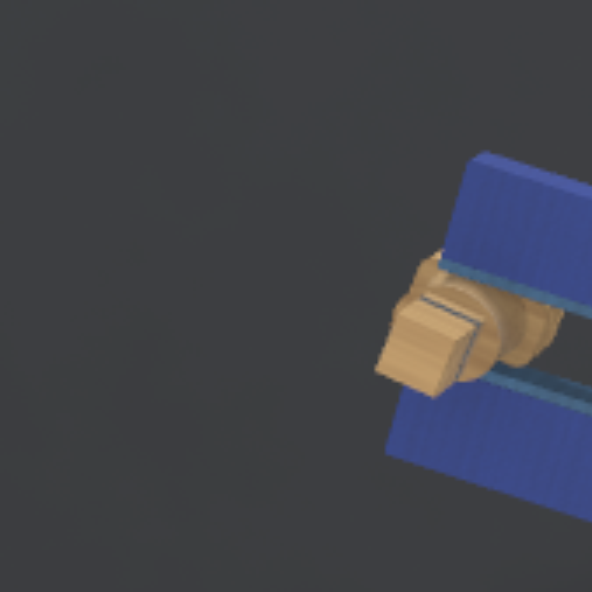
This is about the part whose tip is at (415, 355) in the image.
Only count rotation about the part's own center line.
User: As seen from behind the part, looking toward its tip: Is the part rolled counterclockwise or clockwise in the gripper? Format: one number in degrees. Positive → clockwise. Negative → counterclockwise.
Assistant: -6
